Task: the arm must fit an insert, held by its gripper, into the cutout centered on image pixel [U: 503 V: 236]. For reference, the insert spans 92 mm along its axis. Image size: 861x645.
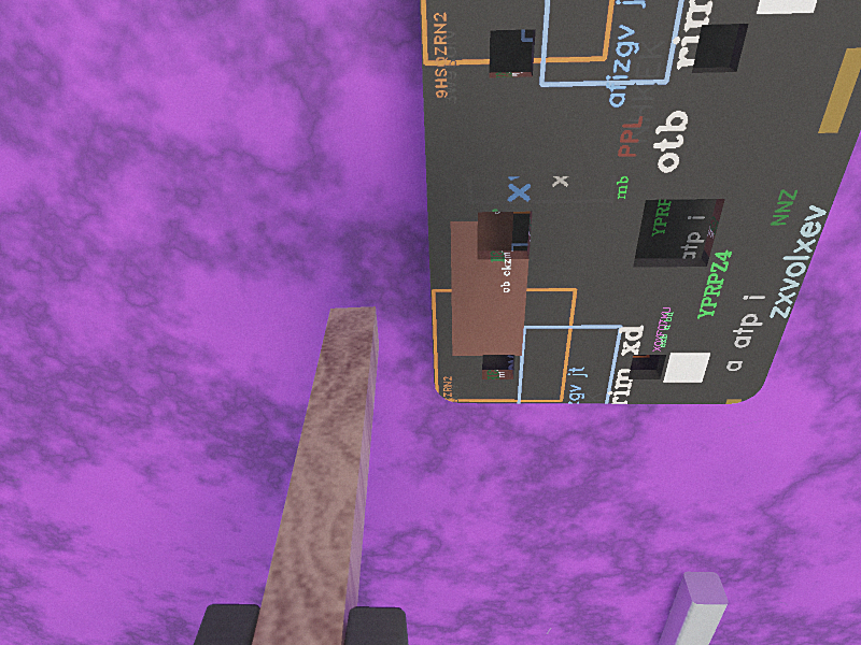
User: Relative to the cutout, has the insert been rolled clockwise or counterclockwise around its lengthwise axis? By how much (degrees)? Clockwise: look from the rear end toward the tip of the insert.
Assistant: 0°
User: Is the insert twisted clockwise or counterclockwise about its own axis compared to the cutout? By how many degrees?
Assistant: 0°
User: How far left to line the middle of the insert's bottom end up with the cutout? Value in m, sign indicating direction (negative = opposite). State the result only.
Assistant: -0.0343
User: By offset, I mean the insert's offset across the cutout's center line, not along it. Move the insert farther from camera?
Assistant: No
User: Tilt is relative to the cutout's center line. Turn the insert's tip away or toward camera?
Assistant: toward
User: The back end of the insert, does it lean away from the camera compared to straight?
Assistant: No
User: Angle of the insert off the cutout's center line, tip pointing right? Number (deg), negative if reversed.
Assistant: -3
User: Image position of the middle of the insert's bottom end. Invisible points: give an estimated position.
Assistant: (355, 325)
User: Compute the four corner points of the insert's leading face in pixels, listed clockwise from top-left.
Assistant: (332, 308), (374, 307), (377, 342), (337, 344)
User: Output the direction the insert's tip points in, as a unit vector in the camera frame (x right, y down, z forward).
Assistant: [-0.03, -0.51, 0.86]
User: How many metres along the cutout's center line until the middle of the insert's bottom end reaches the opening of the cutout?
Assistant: 0.0010 m
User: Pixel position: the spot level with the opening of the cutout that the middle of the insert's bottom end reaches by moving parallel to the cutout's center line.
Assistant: (355, 323)
